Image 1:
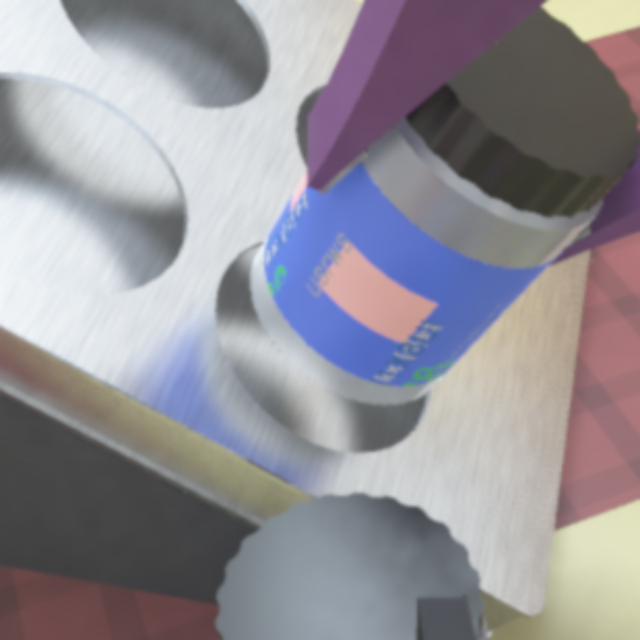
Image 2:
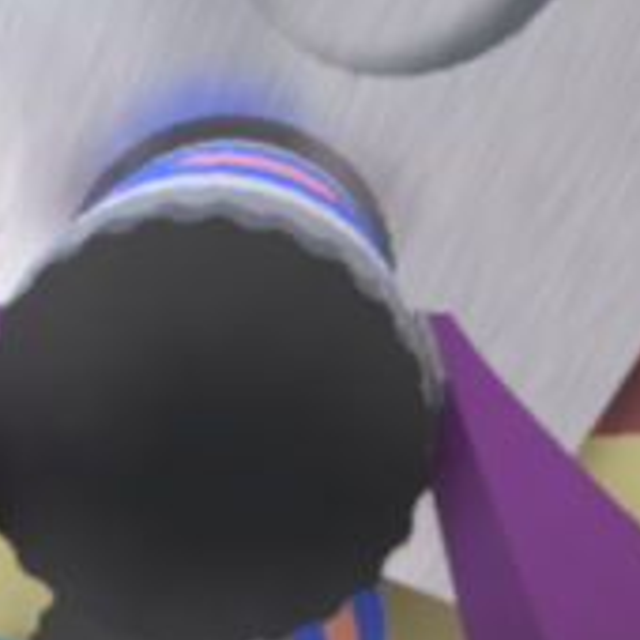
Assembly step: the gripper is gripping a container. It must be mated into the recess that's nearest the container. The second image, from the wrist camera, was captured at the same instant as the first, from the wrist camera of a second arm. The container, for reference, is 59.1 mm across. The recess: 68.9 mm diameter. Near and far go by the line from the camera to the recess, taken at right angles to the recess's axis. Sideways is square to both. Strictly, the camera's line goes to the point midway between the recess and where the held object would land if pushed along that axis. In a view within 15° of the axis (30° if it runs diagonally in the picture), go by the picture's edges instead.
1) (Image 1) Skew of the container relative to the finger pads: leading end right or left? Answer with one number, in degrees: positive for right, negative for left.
3
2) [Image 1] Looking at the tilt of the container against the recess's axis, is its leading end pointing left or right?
Right
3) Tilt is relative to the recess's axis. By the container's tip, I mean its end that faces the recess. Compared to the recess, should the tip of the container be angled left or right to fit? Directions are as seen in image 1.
Left.
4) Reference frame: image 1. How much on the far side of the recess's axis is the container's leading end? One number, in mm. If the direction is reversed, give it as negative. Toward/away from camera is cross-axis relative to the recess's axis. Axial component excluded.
1.1
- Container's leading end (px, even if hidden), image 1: [349, 316]
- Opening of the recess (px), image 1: [329, 341]
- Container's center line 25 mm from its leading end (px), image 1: [394, 256]
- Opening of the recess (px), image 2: [225, 286]
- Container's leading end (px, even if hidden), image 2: [226, 295]
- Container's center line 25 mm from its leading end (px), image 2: [219, 326]
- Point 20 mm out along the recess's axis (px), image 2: [226, 315]
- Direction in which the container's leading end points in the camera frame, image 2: [0.15, -0.33, 0.93]
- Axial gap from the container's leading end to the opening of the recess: 11.1 mm
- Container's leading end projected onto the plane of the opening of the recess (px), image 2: [226, 279]
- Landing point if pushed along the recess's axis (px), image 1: [329, 337]
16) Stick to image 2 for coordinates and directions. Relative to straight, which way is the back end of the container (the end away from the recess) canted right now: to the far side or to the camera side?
Camera side
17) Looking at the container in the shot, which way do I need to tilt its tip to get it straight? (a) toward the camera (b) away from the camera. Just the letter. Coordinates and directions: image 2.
a
